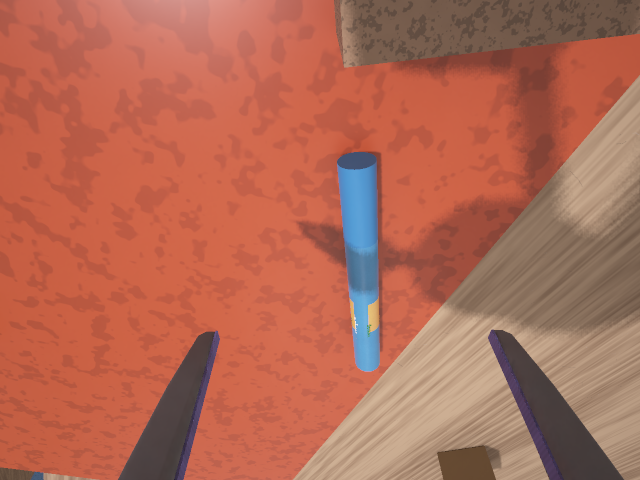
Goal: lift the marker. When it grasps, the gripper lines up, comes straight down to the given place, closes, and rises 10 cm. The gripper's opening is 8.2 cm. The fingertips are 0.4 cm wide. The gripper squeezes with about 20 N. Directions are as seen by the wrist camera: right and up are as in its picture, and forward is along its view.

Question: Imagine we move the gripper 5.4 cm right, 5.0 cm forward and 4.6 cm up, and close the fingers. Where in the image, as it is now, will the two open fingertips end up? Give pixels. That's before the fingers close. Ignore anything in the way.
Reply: (372, 200) and (558, 199)

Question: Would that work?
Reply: No

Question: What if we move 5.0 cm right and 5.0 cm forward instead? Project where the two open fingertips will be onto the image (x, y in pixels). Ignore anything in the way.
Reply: (364, 305) and (550, 304)

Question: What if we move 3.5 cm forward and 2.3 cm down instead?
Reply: (243, 369) and (448, 368)

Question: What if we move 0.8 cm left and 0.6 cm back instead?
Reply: (184, 340) and (471, 339)

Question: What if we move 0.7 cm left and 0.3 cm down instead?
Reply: (194, 345) and (464, 343)
